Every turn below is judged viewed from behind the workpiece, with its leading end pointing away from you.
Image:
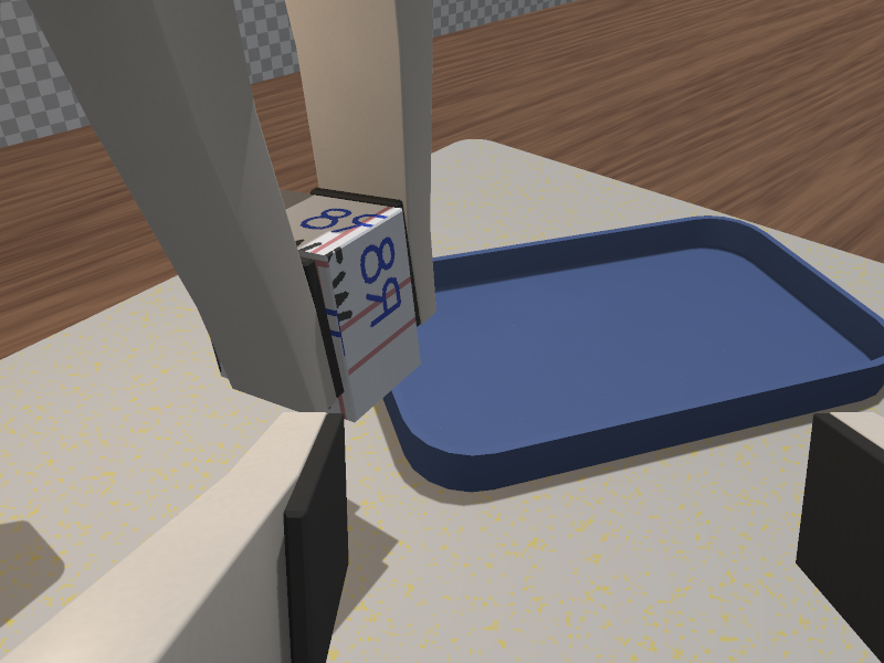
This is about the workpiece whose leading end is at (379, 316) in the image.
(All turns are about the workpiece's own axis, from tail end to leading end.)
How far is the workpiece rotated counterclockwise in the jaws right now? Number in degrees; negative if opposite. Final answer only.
2
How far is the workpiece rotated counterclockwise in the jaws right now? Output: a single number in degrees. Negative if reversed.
2
